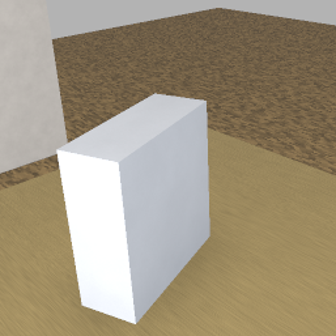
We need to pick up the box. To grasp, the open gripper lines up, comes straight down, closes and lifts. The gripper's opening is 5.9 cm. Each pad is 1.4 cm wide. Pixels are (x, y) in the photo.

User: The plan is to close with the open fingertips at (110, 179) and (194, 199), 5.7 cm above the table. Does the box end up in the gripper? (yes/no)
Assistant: yes
